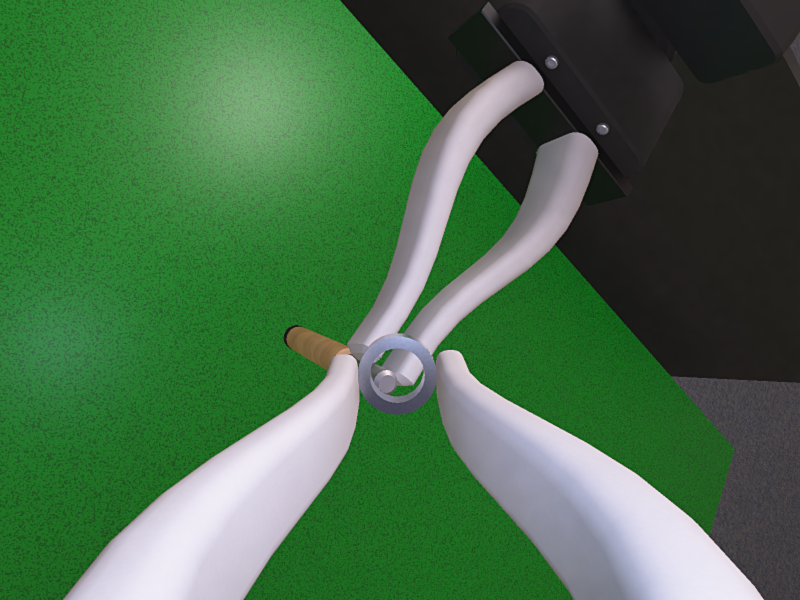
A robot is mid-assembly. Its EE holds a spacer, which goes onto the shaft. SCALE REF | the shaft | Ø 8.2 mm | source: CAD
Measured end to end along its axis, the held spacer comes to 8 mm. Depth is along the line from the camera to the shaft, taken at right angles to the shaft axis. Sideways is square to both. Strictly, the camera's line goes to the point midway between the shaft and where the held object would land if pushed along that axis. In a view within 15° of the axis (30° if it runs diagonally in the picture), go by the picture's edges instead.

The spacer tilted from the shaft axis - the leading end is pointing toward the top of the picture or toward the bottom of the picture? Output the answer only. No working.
up

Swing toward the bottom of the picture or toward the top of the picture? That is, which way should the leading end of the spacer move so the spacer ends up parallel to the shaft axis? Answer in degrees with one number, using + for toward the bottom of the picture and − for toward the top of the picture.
+10.8

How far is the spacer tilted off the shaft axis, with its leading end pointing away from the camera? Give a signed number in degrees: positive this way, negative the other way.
+22.0

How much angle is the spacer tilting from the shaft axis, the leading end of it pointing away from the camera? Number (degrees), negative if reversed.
+22.0

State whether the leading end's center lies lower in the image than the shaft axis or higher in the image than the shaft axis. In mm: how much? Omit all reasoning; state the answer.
higher, 4.9 mm

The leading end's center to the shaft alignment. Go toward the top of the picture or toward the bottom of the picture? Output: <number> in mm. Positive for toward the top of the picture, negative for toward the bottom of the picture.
-4.9

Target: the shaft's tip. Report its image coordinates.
(387, 384)

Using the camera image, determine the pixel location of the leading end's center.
(397, 370)

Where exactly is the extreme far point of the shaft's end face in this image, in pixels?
(394, 387)

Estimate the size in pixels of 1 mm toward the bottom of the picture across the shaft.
3.3

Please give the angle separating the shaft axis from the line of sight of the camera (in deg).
26.7°

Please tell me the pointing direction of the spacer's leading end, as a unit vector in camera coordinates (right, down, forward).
[-0.01, -0.07, 1.00]

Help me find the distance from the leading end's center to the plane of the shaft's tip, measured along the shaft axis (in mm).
6.8 mm

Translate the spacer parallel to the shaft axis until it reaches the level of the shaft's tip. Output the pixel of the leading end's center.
(387, 366)

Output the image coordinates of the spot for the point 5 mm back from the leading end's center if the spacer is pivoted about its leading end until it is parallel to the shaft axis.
(404, 373)

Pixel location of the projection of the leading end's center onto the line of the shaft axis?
(396, 388)
